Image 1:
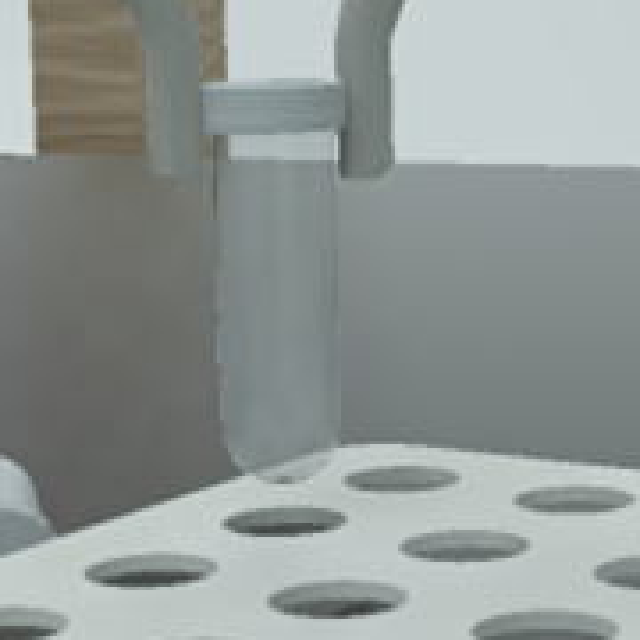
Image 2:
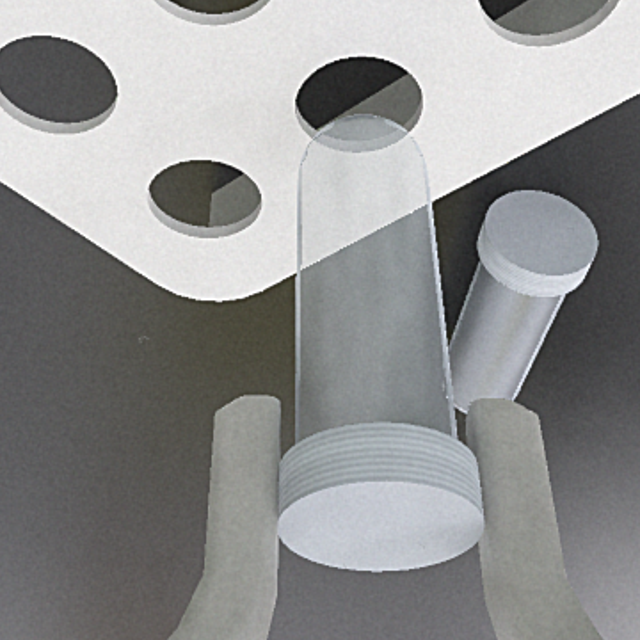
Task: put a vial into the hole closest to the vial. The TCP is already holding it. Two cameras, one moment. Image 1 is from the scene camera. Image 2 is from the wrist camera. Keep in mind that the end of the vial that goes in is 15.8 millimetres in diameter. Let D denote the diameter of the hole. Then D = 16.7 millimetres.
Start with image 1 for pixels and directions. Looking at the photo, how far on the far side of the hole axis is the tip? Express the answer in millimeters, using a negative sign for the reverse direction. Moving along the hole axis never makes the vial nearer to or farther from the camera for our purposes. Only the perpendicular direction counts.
0.0

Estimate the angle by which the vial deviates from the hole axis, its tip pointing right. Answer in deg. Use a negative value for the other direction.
0

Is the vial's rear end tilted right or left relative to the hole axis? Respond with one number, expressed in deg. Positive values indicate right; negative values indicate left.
0

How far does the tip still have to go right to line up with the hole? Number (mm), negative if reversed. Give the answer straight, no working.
0.0

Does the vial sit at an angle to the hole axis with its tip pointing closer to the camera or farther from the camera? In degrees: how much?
0°

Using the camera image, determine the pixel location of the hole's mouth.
(284, 521)

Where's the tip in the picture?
(283, 481)

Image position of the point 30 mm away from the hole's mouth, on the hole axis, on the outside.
(277, 297)

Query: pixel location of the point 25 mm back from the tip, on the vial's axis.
(277, 293)

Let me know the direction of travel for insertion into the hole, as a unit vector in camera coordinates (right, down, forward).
[0.02, 0.99, 0.11]

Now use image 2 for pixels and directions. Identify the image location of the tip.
(360, 135)

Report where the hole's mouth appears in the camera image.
(358, 106)

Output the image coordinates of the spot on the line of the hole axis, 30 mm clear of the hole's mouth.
(368, 289)

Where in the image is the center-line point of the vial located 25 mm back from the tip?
(368, 292)

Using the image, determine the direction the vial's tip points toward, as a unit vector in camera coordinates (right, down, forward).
[0.03, -0.75, 0.66]

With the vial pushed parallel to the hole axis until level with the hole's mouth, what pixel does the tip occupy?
(358, 106)

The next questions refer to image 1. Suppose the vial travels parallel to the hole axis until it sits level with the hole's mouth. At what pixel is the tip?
(284, 521)

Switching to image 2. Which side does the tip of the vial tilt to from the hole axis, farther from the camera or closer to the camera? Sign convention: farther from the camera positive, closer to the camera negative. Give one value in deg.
0
